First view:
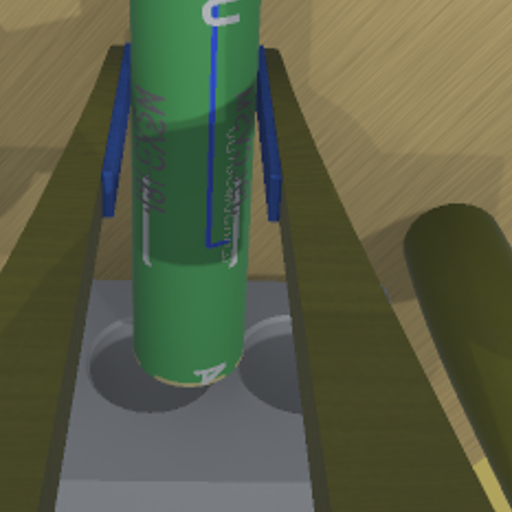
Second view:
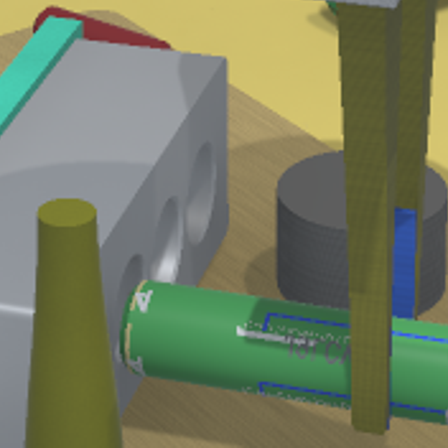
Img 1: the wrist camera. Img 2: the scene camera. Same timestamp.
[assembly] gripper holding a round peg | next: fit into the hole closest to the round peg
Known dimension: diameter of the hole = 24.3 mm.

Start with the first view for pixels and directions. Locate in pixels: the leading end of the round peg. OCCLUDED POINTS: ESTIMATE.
(188, 351)
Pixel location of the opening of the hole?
(152, 359)
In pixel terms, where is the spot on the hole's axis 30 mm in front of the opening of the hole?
(152, 233)
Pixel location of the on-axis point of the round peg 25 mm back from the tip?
(190, 246)
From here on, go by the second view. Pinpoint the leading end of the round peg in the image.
(131, 325)
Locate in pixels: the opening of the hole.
(130, 309)
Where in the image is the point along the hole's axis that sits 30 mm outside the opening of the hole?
(256, 329)
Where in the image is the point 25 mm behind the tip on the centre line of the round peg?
(237, 342)
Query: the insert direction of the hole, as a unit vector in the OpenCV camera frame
[-0.94, -0.09, 0.33]
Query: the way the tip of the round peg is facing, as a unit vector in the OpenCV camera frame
[-0.94, -0.09, 0.33]
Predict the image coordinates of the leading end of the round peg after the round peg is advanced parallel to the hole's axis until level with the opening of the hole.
(121, 323)
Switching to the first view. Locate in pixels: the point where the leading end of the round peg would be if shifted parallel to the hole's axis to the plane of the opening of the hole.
(187, 361)
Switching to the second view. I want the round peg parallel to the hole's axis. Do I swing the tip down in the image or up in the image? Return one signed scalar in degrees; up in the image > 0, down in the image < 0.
0.0
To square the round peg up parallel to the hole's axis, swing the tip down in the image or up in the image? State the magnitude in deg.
0.0°
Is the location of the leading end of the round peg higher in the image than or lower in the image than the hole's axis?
Lower
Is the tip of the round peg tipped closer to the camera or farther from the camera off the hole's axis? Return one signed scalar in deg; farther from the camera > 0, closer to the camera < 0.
0.0
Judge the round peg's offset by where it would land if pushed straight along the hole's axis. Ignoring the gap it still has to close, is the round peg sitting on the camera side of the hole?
Yes
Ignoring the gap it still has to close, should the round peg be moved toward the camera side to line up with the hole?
No
